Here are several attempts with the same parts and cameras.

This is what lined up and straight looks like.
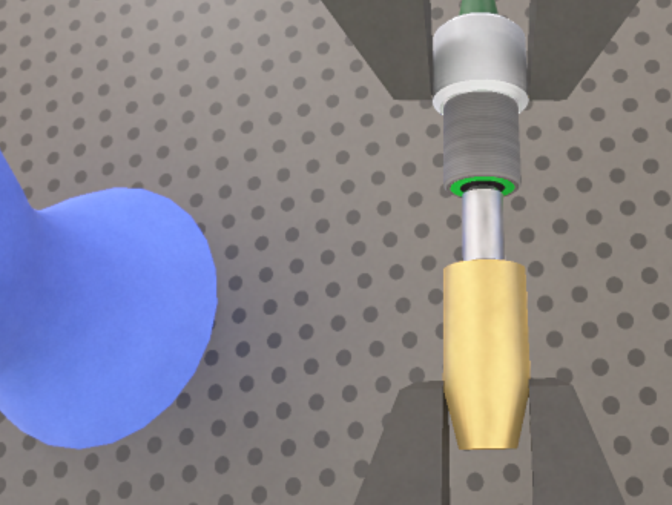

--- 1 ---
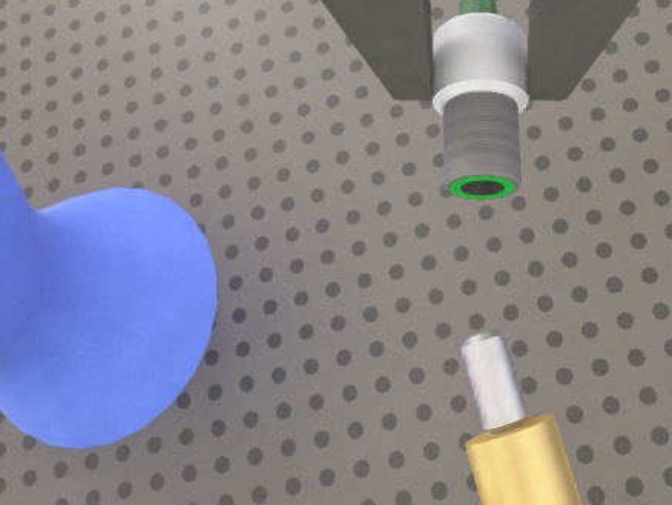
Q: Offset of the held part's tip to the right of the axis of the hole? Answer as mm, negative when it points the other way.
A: -0.7

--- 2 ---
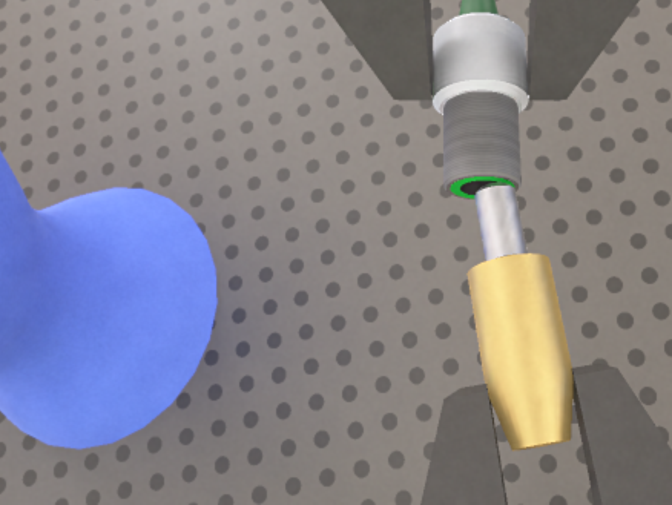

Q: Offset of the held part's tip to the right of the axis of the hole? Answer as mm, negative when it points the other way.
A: 1.5

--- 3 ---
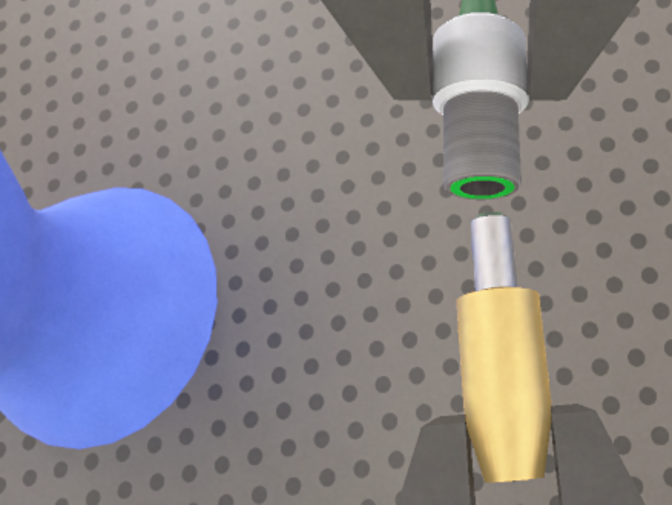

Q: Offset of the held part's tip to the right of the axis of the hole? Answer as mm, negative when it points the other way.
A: 0.9

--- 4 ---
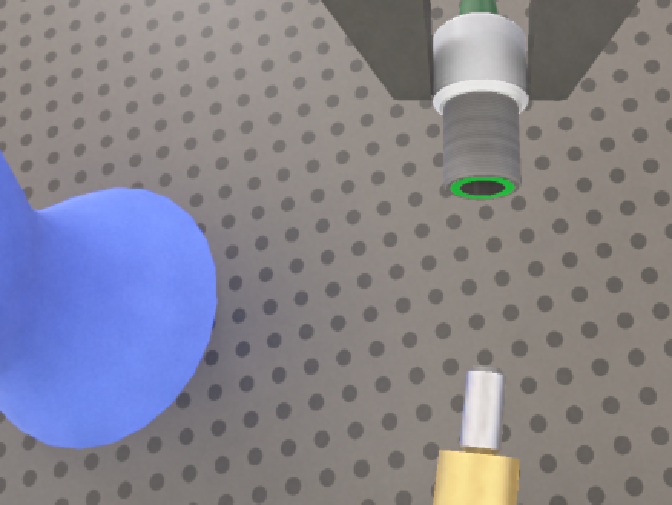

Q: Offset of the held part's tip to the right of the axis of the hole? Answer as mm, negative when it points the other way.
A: 0.1
